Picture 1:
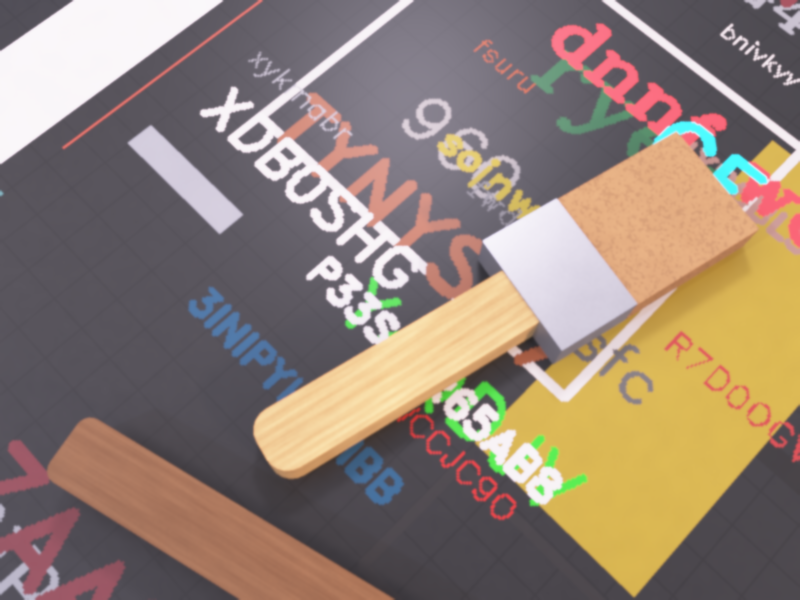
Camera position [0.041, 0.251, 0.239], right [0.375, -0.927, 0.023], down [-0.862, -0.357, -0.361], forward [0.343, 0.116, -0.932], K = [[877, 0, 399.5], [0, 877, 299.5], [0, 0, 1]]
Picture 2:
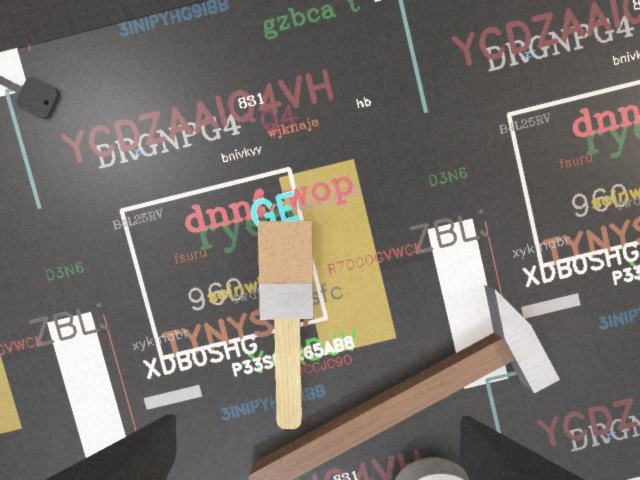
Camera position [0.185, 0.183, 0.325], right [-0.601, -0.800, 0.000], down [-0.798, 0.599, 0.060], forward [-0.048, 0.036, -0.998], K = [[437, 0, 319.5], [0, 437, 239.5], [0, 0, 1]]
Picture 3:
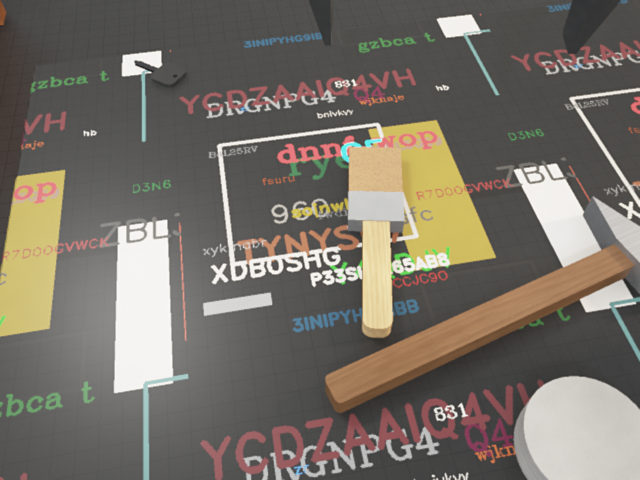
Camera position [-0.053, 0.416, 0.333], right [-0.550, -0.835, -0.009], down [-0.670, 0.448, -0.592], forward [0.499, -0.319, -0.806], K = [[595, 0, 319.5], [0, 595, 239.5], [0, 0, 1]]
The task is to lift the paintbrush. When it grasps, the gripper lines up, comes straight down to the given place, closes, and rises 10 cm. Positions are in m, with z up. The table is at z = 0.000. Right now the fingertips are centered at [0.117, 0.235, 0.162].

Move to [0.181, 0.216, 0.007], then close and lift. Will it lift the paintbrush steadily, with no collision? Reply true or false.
true

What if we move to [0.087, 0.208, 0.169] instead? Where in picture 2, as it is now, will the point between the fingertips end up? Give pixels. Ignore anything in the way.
[426, 466]

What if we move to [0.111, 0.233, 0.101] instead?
[327, 383]

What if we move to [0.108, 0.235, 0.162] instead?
[331, 453]

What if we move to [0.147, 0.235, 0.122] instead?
[280, 343]

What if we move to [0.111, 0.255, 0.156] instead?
[288, 468]
